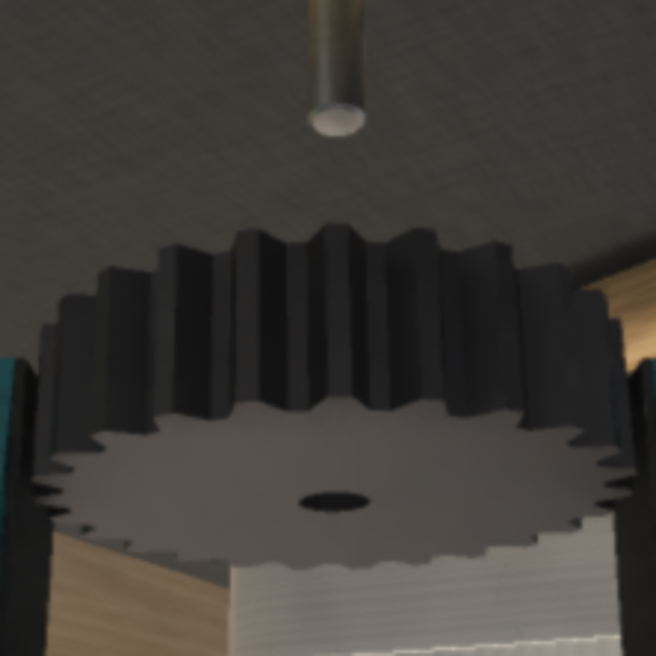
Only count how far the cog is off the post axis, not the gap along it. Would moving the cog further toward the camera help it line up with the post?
Yes

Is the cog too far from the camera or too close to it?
Too far from the camera, by 0.7 mm.

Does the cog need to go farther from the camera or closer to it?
Closer to the camera, by 0.7 mm.
